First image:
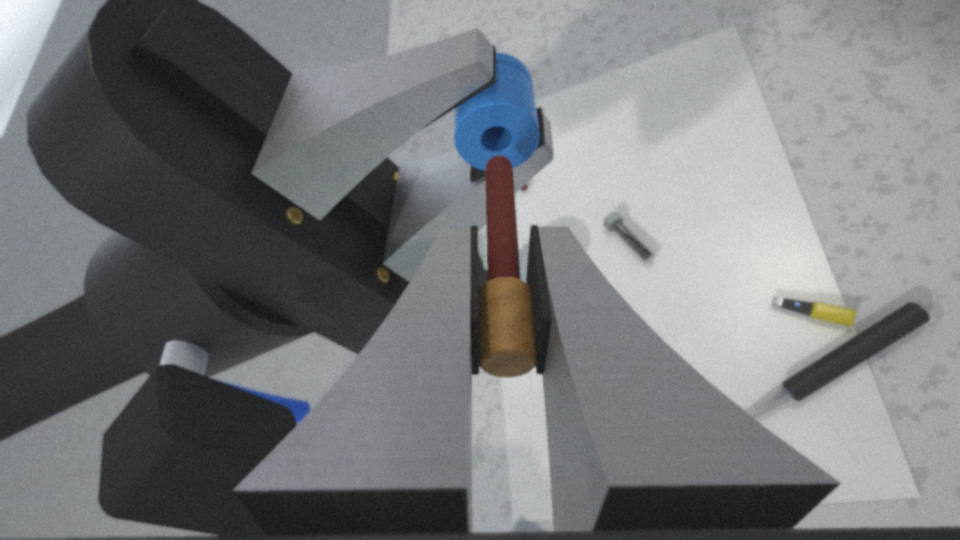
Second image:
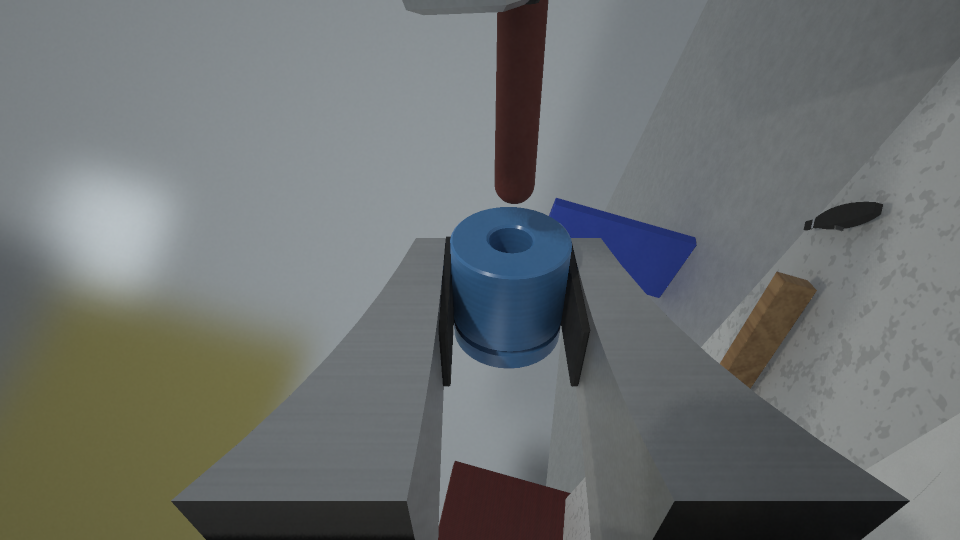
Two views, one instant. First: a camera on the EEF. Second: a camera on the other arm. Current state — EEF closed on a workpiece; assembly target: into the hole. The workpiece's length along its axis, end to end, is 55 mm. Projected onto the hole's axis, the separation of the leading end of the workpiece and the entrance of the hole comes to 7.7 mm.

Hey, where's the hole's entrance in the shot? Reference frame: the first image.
(496, 140)

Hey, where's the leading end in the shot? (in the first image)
(498, 160)

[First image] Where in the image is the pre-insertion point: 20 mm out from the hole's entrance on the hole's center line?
(499, 195)

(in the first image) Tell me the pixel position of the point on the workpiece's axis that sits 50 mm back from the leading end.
(506, 339)

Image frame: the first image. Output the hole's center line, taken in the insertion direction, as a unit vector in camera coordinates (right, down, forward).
[-0.01, -0.79, 0.61]

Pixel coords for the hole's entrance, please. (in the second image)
(510, 238)

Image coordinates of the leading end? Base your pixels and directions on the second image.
(513, 200)

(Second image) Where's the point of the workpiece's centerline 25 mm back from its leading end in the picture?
(520, 44)

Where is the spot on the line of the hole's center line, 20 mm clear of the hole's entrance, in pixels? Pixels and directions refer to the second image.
(515, 132)

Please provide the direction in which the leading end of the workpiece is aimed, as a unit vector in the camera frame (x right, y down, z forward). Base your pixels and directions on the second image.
[0.00, 0.77, 0.64]

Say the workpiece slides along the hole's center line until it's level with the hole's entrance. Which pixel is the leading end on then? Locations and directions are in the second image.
(511, 237)

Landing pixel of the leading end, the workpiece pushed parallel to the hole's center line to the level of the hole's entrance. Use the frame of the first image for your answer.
(497, 140)
